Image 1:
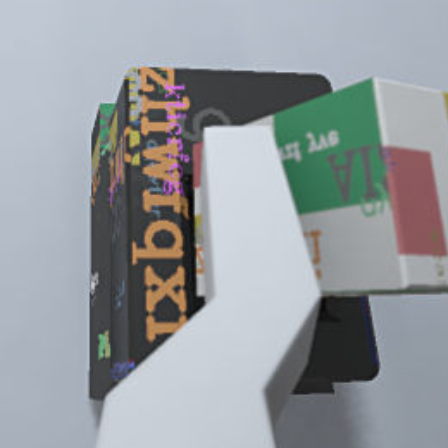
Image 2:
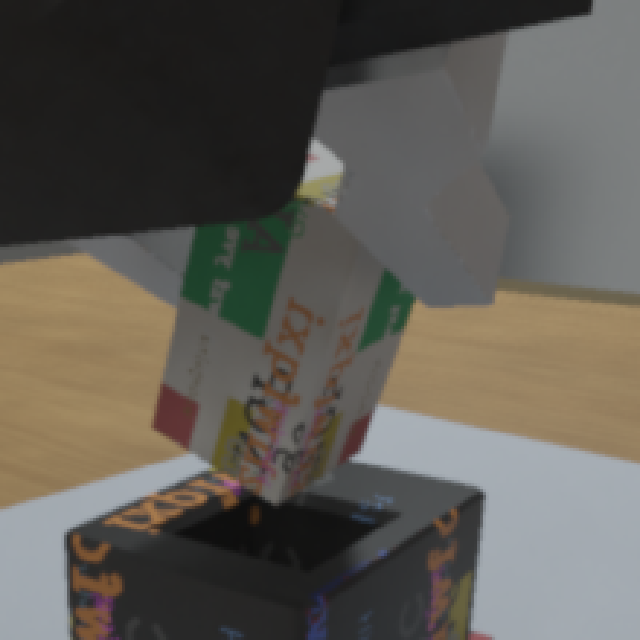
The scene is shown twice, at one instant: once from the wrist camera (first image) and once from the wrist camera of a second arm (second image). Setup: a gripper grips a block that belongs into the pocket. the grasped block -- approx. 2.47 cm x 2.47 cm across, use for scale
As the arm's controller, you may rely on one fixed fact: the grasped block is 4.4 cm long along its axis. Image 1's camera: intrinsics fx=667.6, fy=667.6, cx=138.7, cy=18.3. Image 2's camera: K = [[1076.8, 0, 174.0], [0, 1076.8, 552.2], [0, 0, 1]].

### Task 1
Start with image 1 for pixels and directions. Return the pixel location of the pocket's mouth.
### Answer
[257, 238]

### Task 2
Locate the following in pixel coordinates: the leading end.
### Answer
[252, 221]

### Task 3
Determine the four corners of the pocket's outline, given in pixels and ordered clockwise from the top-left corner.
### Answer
[187, 171], [311, 173], [331, 310], [196, 312]

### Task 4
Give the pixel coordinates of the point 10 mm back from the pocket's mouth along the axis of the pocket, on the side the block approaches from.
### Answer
[273, 228]

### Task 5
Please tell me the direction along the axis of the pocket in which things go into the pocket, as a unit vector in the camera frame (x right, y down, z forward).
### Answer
[-0.15, 0.47, 0.87]

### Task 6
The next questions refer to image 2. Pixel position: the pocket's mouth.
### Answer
[276, 520]

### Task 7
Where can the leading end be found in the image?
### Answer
[257, 442]

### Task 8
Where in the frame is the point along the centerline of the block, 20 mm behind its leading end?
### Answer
[289, 330]

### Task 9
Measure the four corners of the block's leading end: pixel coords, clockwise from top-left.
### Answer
[154, 430], [241, 388], [355, 453], [275, 505]

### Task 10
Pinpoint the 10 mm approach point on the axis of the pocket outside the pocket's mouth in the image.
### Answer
[278, 461]

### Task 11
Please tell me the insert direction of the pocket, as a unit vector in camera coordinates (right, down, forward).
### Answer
[0.01, 0.92, 0.38]

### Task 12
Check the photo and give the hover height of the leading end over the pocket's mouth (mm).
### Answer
12.1

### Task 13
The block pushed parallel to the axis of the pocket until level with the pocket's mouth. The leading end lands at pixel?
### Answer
[255, 513]

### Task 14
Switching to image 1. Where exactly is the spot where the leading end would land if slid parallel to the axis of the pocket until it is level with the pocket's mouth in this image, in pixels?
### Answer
[233, 234]

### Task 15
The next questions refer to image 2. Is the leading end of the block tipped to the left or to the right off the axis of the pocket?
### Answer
Left

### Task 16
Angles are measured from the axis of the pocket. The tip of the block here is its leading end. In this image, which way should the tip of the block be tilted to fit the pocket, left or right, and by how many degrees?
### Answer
Right, 13.1 degrees

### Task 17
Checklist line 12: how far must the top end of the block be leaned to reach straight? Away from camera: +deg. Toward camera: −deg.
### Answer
14.7°

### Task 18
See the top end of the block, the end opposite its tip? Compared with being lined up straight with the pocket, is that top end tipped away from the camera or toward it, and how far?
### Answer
Toward the camera, 14.7 degrees.

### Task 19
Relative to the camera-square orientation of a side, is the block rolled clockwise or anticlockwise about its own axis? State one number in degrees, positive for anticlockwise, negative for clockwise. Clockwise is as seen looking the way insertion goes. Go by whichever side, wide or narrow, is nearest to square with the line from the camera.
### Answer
-27.1

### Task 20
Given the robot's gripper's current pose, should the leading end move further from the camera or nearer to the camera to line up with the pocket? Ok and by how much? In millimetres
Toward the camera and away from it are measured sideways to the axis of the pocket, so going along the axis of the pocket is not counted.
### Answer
3.2 mm nearer

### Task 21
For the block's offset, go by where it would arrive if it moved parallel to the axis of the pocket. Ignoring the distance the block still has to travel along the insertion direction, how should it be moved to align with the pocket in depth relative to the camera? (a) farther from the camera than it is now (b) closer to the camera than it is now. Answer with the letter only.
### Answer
b

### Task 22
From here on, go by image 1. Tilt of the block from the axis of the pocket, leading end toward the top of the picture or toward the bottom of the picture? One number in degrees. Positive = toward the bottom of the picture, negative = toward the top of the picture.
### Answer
-4.4
